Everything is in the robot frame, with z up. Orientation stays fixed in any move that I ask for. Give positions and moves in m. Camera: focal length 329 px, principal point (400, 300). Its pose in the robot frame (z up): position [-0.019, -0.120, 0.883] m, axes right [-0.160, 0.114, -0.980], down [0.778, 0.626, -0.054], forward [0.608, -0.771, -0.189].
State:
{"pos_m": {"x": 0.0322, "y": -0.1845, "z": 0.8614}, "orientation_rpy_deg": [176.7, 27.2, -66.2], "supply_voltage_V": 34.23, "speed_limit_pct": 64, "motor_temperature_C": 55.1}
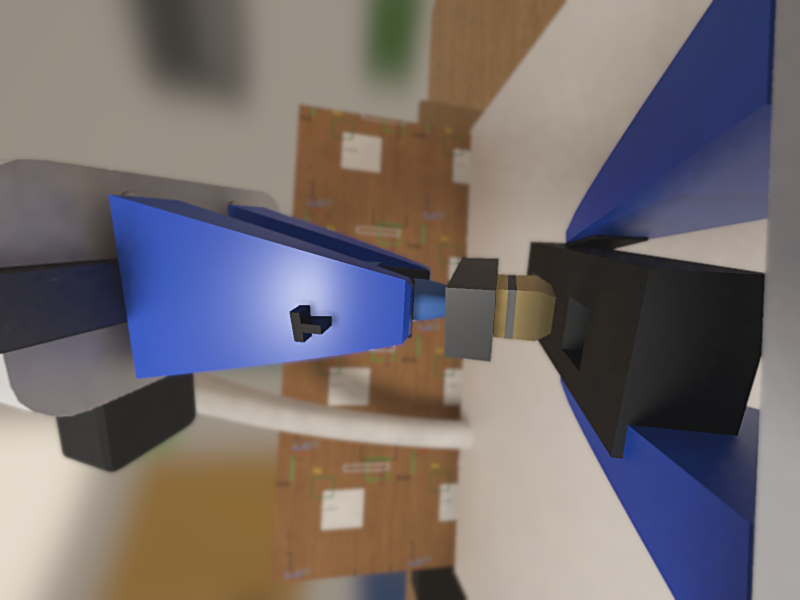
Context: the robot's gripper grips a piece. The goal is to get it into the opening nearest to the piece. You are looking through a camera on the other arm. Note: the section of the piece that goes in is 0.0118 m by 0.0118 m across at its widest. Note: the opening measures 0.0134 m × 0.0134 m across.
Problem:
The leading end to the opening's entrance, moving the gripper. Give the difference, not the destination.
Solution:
{"x": 0.0024, "y": 0.0049, "z": -0.0044}
